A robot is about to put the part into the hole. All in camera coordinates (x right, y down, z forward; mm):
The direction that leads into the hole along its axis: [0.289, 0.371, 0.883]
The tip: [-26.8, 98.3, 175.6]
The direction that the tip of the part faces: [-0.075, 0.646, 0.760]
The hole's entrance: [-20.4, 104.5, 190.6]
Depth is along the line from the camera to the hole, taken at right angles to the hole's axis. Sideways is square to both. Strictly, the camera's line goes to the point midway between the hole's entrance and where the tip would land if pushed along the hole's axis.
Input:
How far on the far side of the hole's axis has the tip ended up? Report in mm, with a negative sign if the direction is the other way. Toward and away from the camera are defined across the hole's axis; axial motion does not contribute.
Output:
+1
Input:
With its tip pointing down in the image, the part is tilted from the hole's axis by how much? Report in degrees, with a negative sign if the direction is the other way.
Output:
+11
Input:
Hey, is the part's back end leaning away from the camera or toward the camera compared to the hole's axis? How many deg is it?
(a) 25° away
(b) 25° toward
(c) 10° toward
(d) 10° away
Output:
b
